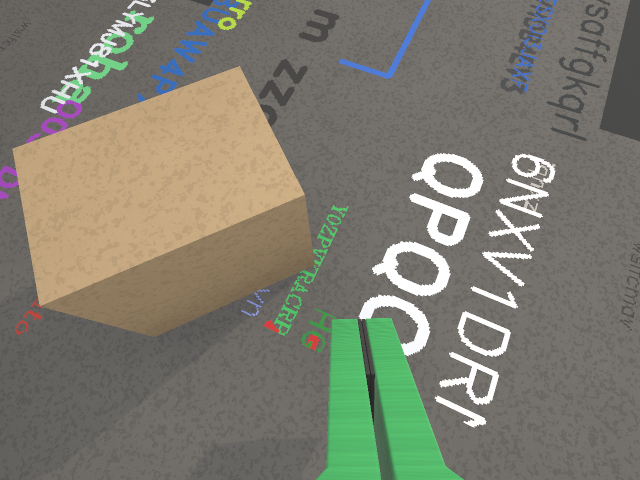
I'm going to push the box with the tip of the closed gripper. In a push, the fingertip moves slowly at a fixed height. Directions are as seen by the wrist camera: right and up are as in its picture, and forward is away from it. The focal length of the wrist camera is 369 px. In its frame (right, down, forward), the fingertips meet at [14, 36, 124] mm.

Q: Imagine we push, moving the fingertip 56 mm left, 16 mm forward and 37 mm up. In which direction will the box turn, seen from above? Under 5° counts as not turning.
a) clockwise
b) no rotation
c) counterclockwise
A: b

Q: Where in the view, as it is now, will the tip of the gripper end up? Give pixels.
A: [210, 236]

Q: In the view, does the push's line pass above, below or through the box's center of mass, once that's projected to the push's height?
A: Through it

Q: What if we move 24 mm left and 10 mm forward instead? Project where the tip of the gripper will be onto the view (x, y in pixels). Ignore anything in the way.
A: [293, 338]

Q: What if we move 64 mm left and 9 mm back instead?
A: [160, 353]

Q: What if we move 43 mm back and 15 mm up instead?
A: [383, 334]

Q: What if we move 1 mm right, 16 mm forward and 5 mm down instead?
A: [360, 346]
